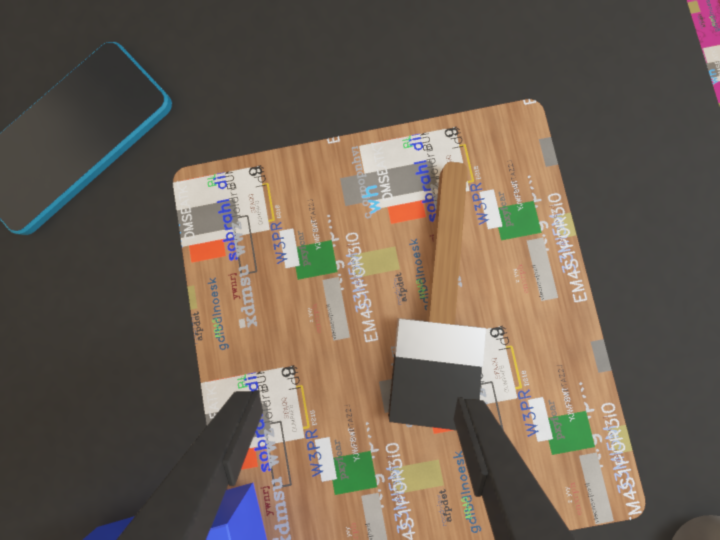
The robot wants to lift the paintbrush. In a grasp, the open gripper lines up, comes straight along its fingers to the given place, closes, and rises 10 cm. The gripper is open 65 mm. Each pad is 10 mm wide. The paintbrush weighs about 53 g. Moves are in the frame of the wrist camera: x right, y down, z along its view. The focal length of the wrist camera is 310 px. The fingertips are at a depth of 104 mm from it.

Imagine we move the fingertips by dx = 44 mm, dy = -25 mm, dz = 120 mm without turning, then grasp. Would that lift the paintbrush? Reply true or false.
true

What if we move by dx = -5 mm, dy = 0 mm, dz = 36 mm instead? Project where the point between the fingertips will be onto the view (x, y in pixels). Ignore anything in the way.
(347, 369)

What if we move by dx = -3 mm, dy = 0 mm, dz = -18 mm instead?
(346, 431)

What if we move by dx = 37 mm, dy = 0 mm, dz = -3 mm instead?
(470, 407)

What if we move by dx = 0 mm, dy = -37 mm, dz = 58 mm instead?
(358, 286)
